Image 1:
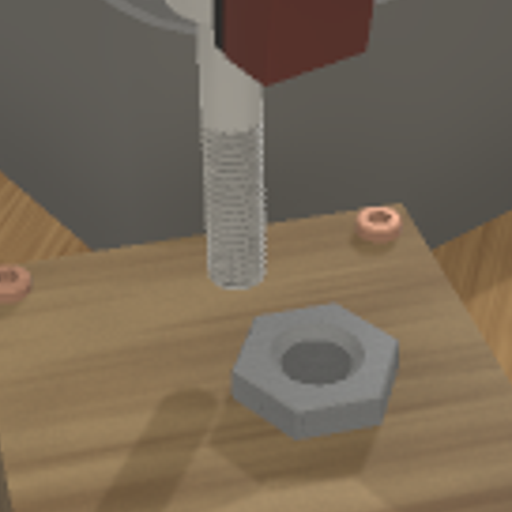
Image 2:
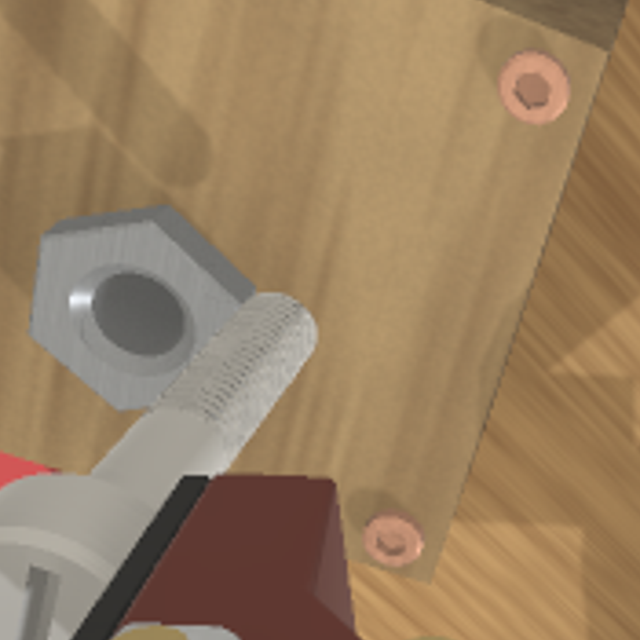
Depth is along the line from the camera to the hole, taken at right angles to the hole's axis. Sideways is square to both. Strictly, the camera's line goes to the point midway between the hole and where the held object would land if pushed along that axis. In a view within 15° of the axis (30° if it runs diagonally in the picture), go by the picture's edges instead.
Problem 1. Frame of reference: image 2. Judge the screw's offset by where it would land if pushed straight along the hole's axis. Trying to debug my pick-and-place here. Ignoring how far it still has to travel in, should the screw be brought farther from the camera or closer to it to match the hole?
Farther
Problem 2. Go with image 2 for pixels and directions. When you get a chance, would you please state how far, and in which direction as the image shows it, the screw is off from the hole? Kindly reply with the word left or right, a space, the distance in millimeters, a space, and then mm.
right 11 mm
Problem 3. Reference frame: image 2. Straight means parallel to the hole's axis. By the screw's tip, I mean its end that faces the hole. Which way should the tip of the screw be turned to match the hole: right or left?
Left
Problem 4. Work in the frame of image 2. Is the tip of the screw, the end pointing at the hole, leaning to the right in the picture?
Yes
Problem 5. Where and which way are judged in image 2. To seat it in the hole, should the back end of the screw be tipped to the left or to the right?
right
